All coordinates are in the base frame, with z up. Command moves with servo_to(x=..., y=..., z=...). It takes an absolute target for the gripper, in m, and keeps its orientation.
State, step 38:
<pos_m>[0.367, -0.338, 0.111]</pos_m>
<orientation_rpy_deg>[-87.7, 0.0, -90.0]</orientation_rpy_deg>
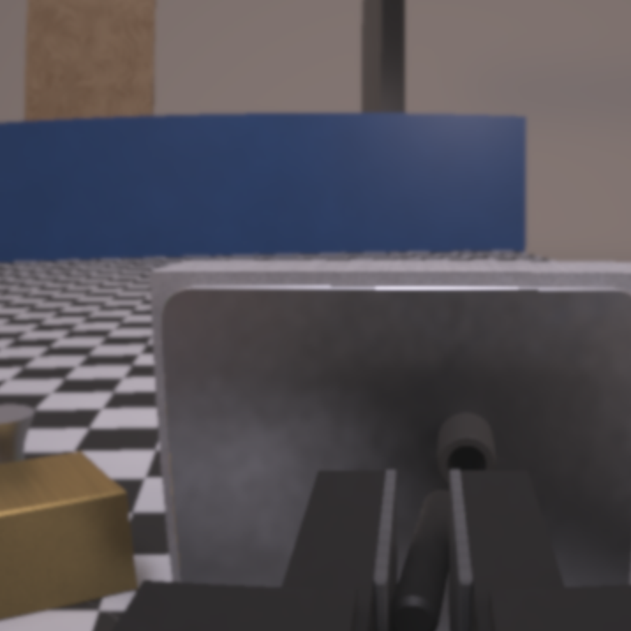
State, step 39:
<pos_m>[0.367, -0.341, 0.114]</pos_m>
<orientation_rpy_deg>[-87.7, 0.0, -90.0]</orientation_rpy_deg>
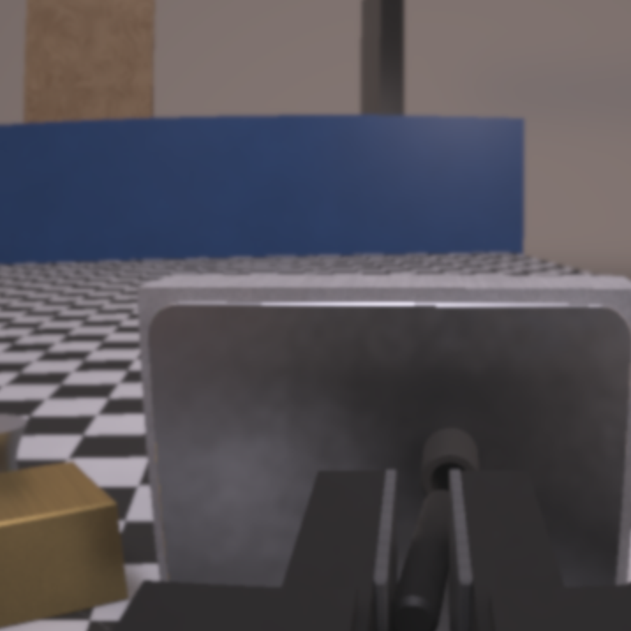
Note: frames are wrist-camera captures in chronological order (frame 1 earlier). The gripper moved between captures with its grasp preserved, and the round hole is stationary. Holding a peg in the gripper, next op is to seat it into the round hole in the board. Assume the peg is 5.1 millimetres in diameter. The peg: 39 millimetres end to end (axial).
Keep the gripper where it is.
servo_to(x=0.367, y=-0.341, z=0.114)
